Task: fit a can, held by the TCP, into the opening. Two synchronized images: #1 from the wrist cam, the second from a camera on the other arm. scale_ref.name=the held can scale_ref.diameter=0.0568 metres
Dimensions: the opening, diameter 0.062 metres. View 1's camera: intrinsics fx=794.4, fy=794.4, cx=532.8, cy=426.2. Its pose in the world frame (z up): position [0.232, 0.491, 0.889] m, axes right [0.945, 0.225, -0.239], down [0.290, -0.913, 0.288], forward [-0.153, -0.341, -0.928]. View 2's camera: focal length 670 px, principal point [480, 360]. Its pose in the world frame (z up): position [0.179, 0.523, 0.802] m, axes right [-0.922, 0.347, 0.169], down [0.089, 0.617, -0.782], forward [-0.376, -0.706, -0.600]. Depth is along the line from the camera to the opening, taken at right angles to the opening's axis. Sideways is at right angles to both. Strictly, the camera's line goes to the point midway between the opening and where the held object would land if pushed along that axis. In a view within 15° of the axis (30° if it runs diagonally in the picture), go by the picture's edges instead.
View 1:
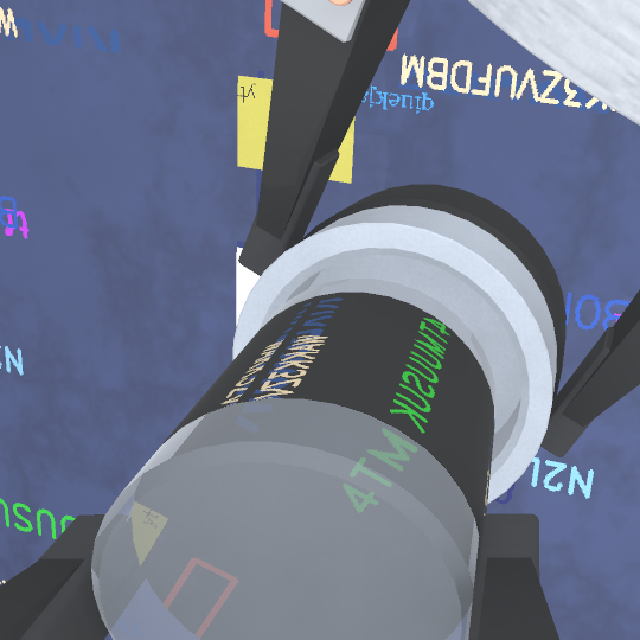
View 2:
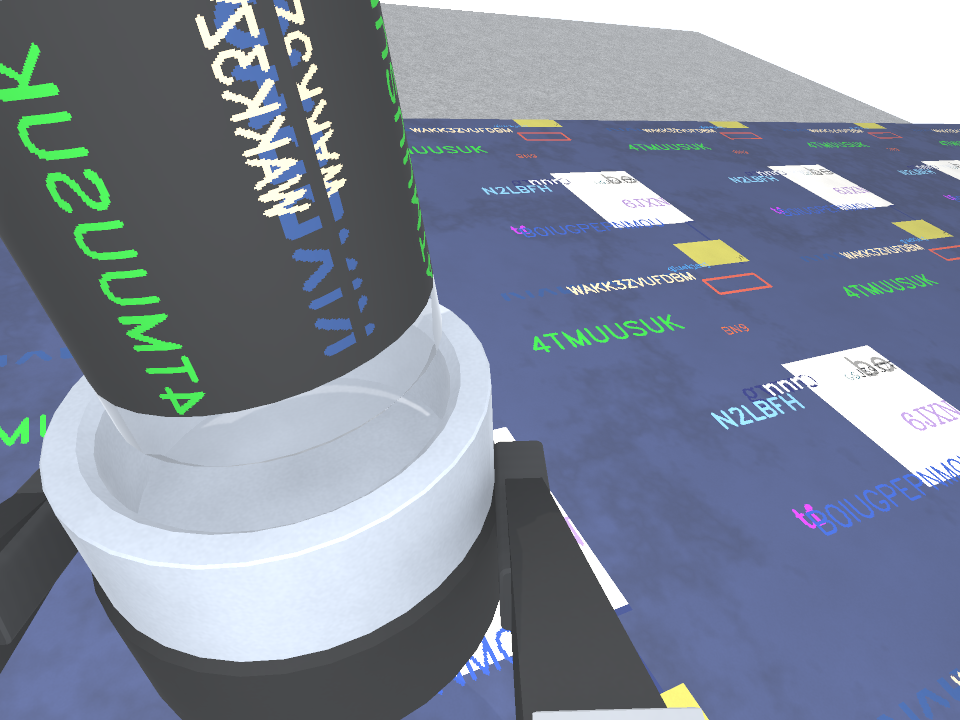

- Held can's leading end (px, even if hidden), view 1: [374, 394]
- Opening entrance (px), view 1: [391, 387]
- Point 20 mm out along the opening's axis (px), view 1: [369, 421]
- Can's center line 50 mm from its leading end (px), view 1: [324, 516]
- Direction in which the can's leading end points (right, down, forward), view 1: [0.00, -0.47, 0.88]
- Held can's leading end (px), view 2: [285, 358]
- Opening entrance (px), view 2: [277, 385]
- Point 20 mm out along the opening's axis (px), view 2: [249, 289]
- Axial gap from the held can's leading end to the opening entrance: 5.1 mm
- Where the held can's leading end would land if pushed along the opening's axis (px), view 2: [291, 380]
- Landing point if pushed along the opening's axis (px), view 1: [379, 386]
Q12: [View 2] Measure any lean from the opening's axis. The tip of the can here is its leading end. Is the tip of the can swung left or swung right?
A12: It's swung right.
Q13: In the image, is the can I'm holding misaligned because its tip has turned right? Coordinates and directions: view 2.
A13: Yes
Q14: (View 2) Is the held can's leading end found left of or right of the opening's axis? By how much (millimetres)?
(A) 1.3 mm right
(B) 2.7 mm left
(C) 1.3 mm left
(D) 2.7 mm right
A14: D
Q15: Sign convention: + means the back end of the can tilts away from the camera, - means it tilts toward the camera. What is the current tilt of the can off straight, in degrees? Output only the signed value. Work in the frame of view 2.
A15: +3
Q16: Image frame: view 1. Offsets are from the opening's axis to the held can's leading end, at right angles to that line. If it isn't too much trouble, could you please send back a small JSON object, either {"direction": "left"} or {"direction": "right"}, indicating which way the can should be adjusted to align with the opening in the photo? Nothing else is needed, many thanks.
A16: {"direction": "right"}
